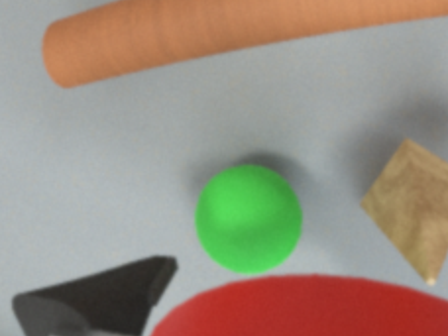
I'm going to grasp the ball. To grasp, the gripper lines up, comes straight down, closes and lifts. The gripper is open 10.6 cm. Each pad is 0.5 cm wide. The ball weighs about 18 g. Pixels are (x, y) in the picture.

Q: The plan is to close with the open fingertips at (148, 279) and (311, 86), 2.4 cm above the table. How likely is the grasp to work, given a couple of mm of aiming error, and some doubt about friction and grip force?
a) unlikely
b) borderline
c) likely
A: b
